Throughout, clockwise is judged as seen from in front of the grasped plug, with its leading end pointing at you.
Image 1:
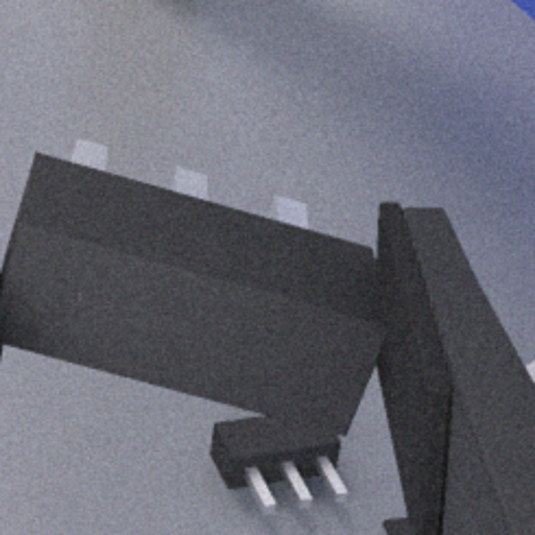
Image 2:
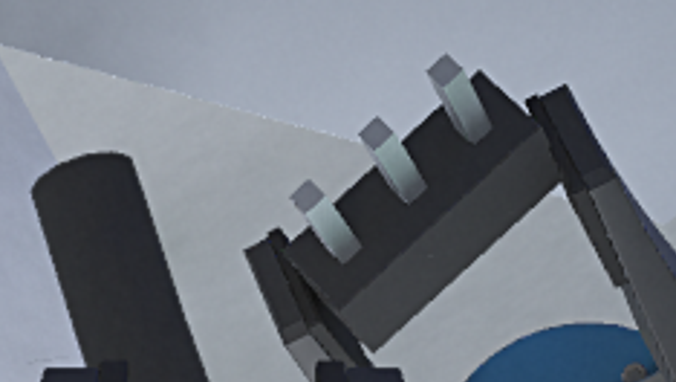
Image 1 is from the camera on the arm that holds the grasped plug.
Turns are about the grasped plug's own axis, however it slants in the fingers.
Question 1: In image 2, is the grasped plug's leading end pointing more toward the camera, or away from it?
toward

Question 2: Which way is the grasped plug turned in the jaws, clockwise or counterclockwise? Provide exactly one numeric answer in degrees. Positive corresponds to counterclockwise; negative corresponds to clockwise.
17
